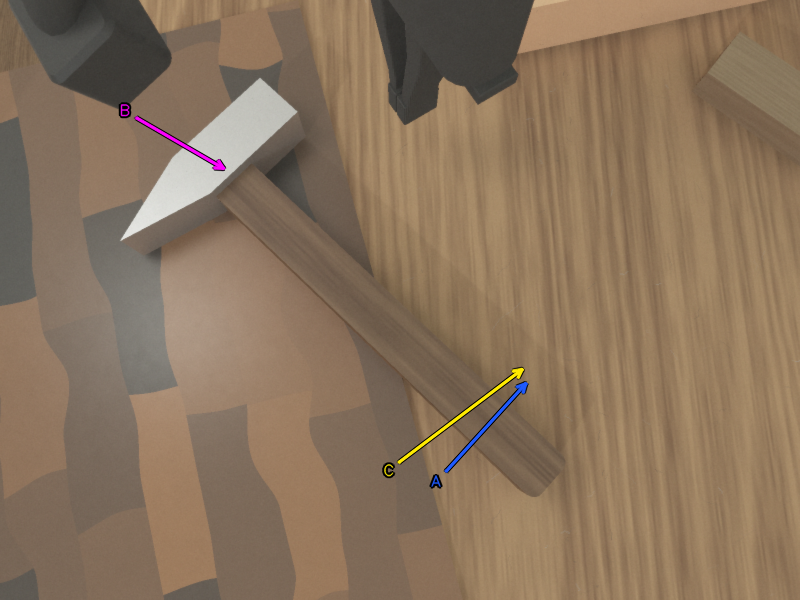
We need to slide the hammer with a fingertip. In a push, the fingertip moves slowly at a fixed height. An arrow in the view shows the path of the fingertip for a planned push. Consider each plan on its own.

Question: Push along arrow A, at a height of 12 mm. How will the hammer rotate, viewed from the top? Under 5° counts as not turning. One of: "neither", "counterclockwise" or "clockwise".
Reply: counterclockwise

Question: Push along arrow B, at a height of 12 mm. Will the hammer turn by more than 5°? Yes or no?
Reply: No
